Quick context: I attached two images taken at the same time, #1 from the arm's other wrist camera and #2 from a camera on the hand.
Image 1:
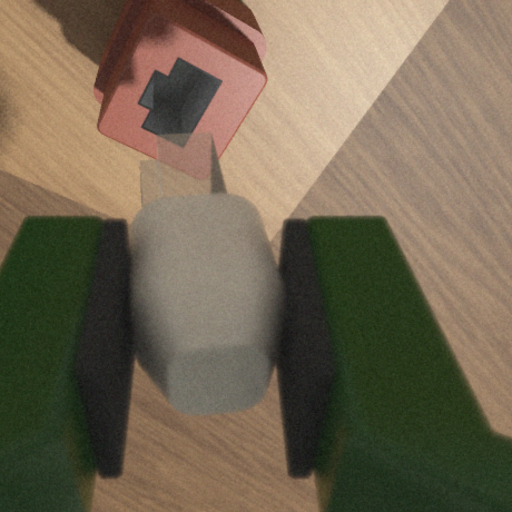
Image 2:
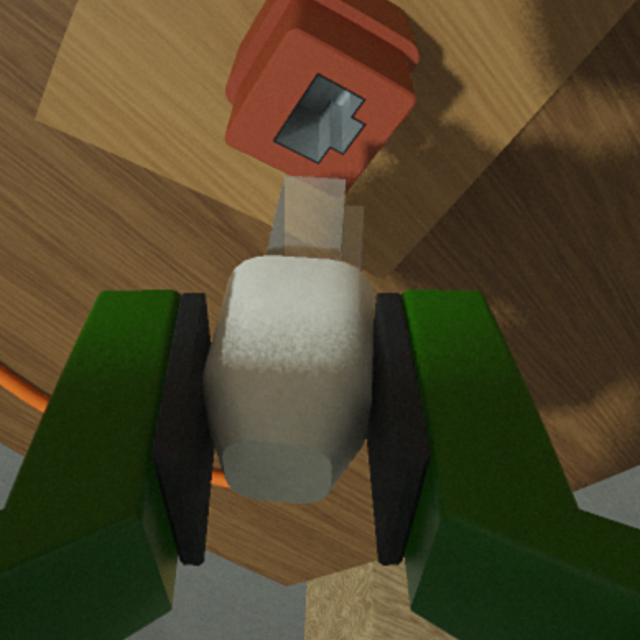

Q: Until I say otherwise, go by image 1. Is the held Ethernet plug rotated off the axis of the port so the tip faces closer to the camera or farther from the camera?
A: Closer
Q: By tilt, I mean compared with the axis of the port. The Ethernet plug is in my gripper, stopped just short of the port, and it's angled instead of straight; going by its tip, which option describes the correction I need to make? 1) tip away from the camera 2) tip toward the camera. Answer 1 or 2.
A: 1
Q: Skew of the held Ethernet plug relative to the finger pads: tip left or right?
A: Left
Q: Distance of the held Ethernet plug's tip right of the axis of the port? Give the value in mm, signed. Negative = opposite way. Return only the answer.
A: 0.0
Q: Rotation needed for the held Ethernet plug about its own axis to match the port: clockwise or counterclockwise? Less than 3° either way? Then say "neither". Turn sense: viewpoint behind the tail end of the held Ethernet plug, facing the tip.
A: Clockwise
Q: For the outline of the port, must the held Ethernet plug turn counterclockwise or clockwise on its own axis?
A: Clockwise
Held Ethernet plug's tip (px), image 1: (184, 174)
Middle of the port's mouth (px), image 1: (180, 104)
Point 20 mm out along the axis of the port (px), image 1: (184, 163)
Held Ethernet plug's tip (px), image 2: (313, 220)
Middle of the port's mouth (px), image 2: (318, 120)
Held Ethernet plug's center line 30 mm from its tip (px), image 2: (282, 437)
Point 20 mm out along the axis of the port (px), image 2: (314, 201)
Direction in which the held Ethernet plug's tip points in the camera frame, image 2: [0.11, -0.71, 0.70]
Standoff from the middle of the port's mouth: 23.4 mm
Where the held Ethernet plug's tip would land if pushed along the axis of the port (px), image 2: (318, 121)
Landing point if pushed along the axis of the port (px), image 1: (180, 103)
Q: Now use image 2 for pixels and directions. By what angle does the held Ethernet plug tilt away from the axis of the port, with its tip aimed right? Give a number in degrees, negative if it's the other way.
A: 3
